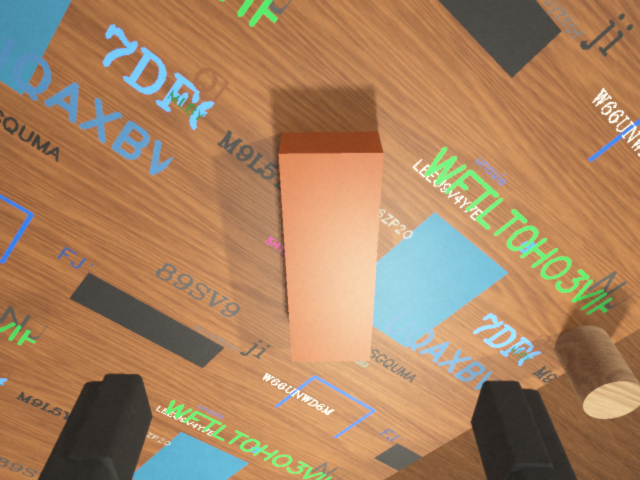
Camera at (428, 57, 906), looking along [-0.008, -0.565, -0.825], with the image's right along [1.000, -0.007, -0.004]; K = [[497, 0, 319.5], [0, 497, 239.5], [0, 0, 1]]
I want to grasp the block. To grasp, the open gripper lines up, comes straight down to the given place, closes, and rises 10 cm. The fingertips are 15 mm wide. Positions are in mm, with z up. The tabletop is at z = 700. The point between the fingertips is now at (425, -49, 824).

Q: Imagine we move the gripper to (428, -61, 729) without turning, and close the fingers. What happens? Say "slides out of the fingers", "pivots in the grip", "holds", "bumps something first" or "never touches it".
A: never touches it
